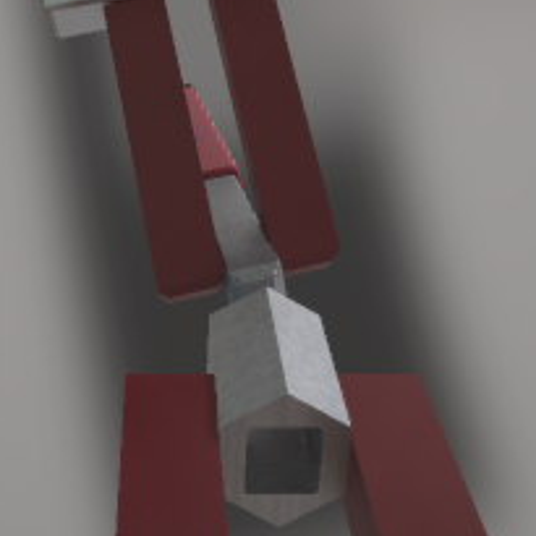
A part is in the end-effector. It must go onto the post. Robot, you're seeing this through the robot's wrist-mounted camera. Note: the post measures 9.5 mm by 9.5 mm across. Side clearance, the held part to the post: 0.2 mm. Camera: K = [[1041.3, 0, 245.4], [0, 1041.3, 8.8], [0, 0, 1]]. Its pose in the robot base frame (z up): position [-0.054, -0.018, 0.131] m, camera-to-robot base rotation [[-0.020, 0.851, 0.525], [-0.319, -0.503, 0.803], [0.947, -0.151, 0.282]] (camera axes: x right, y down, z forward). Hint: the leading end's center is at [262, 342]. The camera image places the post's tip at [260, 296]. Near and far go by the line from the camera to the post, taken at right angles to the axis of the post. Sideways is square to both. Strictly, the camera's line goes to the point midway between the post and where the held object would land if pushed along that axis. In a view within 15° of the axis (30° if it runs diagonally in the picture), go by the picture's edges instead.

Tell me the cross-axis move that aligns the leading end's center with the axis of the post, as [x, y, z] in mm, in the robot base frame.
[-0.6, -0.2, 2.4]
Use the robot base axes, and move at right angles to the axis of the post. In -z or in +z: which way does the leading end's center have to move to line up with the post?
+z
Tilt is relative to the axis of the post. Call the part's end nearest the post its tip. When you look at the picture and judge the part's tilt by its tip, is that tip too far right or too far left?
The tip is too far right.
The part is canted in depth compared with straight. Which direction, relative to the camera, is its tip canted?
Toward the camera
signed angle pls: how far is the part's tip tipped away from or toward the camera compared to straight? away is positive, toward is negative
-5°
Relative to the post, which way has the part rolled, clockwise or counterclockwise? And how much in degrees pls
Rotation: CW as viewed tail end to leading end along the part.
Clockwise, 12 degrees
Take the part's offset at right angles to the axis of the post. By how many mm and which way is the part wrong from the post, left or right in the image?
2.5 mm left
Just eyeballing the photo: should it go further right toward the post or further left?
It should go further right.
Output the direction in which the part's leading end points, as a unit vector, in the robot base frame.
[0.32, 0.92, 0.23]
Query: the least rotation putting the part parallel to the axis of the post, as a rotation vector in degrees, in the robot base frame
[-4, 3, -6]
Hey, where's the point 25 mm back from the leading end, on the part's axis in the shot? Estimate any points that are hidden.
[280, 443]
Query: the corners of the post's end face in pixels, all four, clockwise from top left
[234, 279], [278, 269], [285, 312], [242, 322]
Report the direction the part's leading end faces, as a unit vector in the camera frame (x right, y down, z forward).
[-0.08, -0.22, 0.97]
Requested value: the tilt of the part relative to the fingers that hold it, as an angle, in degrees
0 degrees
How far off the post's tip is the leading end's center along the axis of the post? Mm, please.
17.2 mm
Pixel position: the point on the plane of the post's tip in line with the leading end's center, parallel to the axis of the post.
[246, 301]
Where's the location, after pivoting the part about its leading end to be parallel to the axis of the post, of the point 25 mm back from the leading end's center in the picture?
[293, 422]
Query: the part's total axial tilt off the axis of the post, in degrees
8 degrees
